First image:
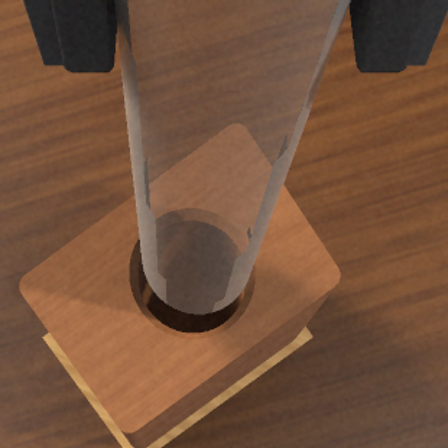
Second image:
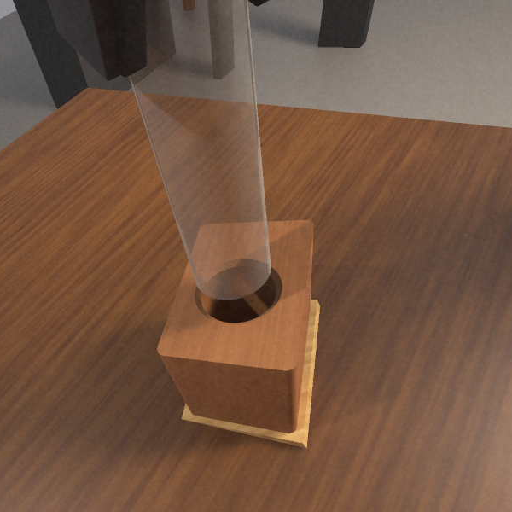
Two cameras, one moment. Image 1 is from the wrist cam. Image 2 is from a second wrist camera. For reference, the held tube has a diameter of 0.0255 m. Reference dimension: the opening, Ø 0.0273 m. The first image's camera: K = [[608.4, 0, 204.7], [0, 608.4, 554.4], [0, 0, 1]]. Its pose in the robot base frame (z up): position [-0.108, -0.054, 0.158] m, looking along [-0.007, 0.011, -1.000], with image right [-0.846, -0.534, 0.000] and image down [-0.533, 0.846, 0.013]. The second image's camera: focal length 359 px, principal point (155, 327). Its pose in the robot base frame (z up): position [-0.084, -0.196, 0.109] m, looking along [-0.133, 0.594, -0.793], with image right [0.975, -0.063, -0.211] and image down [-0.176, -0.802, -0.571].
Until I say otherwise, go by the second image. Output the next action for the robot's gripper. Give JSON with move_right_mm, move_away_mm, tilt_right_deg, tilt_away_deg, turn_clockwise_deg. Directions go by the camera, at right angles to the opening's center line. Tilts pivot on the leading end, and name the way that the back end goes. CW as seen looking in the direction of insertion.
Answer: {"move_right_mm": 0.5, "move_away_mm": 0.6, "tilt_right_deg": 0, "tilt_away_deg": 0, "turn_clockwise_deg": 0}
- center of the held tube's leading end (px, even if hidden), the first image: (197, 258)
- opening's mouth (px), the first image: (192, 274)
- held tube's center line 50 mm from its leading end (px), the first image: (213, 128)
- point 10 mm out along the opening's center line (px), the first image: (194, 258)
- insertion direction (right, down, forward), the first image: [-0.05, -0.09, 0.99]
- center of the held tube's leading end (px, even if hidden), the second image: (232, 273)
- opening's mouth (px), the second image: (236, 289)
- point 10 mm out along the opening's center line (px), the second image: (233, 270)
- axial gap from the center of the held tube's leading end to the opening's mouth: 9.3 mm
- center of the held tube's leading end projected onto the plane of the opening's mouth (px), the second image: (235, 291)
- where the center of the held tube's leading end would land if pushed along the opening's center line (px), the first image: (195, 273)
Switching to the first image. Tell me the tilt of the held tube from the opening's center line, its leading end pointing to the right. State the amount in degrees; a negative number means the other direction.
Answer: -0.4
